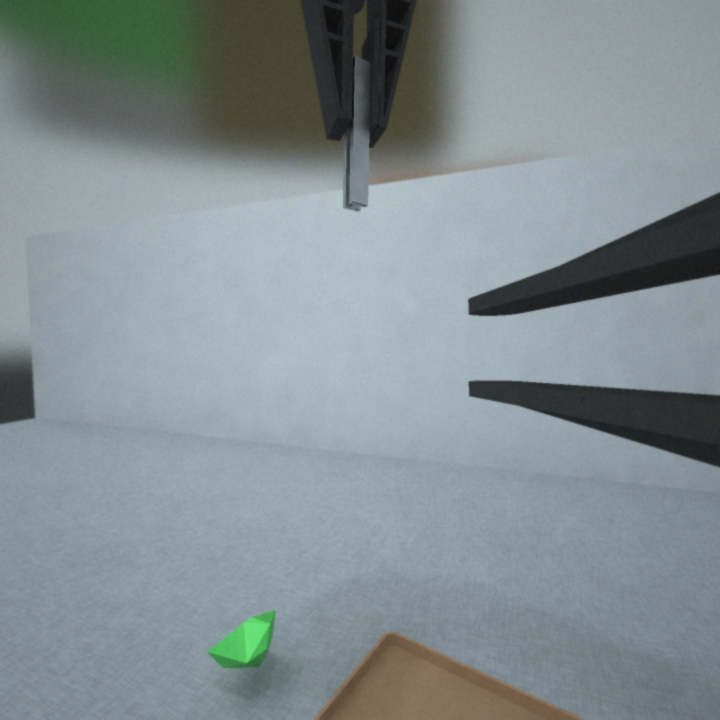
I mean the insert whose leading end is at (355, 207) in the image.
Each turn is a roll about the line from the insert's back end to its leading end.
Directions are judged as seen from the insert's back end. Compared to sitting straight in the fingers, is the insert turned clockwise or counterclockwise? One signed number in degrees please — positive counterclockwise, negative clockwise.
12.8
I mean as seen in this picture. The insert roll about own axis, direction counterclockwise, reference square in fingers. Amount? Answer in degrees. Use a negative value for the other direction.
-12.8
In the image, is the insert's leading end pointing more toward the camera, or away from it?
Toward
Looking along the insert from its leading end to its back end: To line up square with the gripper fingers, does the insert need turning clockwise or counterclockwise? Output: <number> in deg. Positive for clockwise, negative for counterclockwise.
-12.8
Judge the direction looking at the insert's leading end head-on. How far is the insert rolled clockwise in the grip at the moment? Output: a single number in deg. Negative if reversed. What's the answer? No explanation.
12.8
